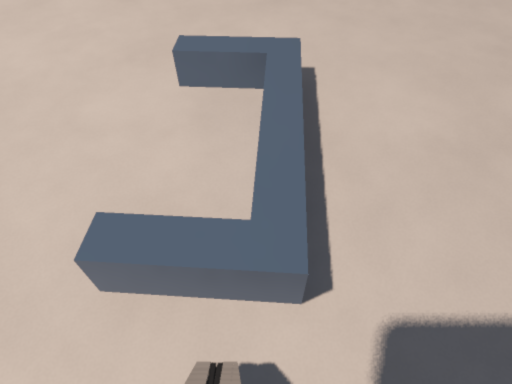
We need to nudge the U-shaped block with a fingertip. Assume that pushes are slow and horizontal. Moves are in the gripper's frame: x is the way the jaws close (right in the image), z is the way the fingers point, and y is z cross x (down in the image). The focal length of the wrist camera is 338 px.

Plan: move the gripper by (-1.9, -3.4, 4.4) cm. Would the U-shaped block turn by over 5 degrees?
Yes
